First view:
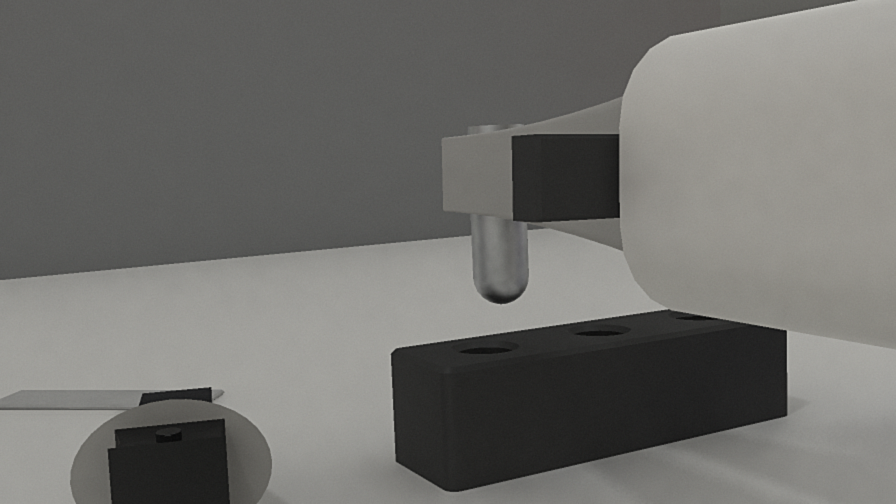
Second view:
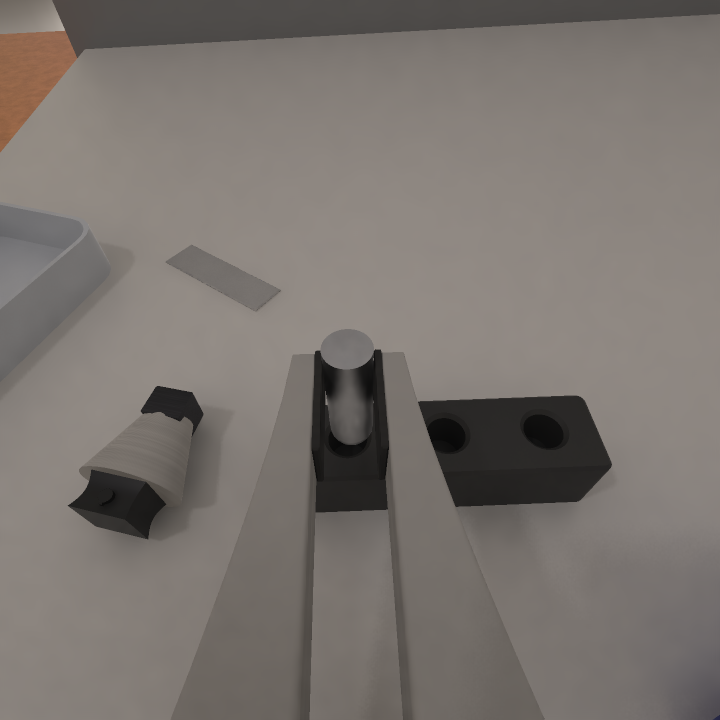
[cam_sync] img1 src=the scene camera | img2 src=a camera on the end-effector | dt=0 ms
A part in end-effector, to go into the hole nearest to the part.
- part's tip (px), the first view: [501, 303]
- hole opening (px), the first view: [485, 347]
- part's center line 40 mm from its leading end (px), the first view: [495, 129]
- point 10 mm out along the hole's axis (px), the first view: [483, 305]
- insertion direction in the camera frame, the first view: [0.04, 1.00, 0.09]
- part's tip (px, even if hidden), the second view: [352, 434]
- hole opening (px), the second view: [347, 436]
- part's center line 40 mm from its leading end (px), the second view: [347, 350]
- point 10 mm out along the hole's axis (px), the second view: [346, 420]
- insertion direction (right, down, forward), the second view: [0.01, 0.64, 0.77]
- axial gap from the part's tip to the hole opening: 1.09 cm
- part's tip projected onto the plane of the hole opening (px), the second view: [353, 450]
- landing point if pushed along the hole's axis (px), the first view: [503, 349]
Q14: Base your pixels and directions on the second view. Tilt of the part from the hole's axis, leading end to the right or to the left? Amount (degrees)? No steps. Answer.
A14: 0°
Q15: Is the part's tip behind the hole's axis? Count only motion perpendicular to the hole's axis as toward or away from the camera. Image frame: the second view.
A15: no
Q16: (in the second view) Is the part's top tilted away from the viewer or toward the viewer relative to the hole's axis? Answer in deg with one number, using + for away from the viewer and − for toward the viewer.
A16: 0
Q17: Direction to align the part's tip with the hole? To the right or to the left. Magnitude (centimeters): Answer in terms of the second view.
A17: left, 0.15 cm
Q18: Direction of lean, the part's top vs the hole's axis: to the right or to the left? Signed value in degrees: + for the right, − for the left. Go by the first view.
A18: 0
